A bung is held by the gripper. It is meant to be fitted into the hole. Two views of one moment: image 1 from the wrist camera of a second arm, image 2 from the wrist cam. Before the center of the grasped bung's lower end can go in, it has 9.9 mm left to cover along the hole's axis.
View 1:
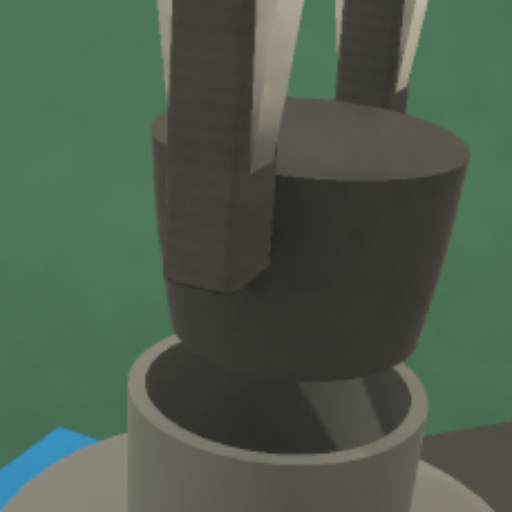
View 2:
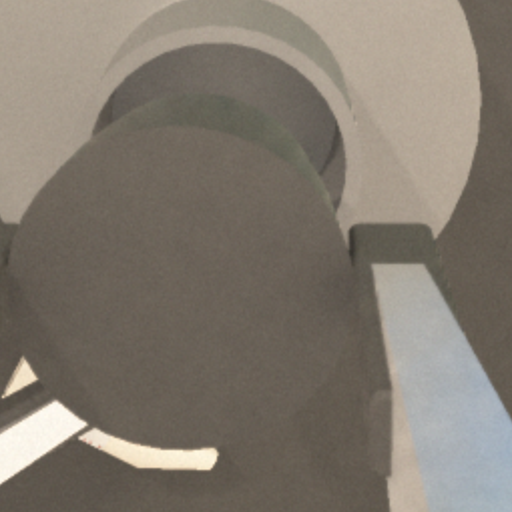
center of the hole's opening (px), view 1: (278, 384)
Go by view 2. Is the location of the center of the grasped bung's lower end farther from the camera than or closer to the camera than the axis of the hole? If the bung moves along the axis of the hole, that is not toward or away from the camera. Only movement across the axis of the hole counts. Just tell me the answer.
farther
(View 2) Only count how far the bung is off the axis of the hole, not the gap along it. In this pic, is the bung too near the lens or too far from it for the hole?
Too far
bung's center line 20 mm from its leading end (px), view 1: (308, 163)
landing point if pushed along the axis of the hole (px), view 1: (288, 394)
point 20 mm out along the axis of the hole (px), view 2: (208, 224)
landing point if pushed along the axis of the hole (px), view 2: (203, 183)
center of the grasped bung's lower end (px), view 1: (295, 321)
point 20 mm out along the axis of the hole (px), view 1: (291, 236)
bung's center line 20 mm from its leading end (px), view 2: (183, 278)
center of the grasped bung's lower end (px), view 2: (198, 210)
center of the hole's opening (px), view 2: (217, 168)
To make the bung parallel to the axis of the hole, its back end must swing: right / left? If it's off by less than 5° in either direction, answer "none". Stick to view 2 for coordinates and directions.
none
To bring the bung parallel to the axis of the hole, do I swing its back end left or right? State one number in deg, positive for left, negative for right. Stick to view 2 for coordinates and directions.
-1
